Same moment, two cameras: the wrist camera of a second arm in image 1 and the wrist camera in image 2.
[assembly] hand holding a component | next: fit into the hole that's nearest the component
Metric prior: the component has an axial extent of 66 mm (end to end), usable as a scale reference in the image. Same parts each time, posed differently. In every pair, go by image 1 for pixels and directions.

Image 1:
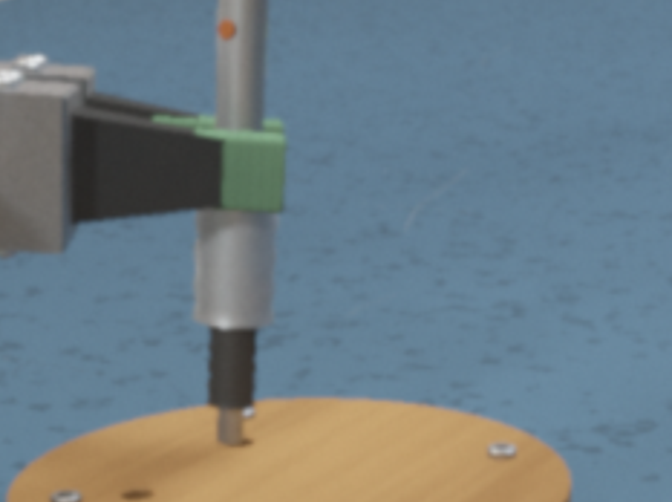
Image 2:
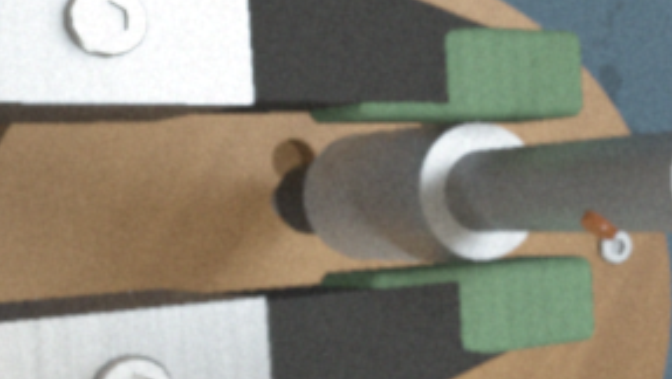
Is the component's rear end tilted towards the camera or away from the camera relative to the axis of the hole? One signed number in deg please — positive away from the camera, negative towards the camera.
+2.3
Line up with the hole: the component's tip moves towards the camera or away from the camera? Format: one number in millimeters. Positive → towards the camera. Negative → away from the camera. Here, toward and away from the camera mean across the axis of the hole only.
-3.9
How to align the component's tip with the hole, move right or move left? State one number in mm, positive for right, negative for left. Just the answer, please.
+1.4
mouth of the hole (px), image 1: (239, 442)

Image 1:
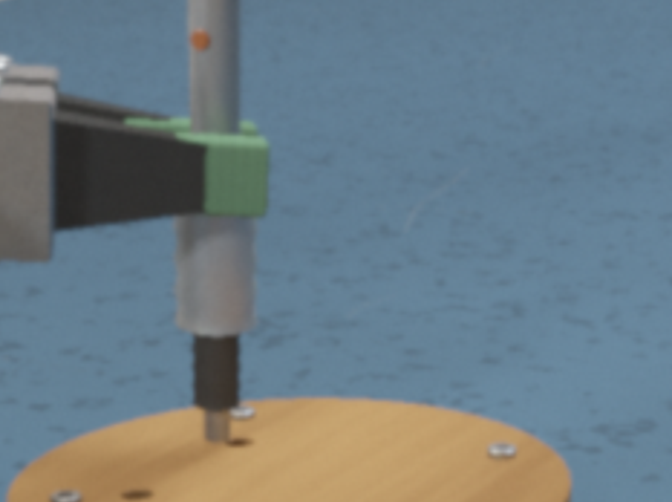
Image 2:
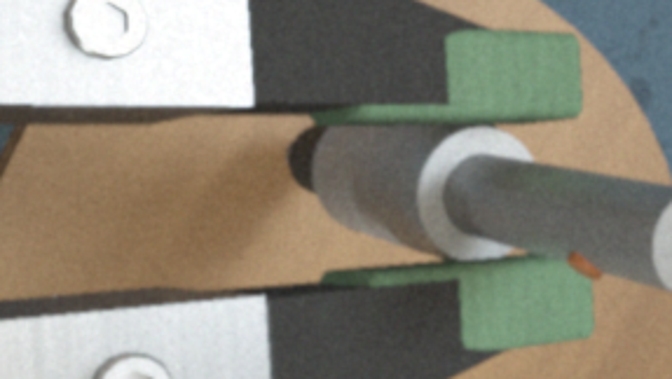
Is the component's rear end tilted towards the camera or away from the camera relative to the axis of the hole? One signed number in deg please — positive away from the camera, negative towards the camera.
-5.7
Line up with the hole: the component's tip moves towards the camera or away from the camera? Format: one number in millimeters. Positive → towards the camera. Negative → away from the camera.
-1.7
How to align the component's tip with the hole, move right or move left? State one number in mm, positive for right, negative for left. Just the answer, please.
+3.2
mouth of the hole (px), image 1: (239, 442)
